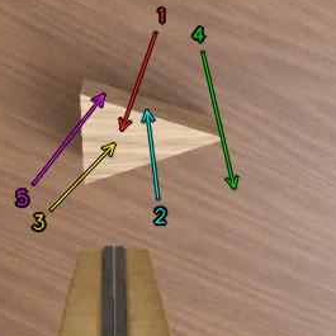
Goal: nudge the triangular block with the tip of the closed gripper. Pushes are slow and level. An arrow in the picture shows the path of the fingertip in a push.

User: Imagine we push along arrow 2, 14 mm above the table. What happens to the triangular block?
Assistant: It slides, and turns counterclockwise by about 30° (seen from above).
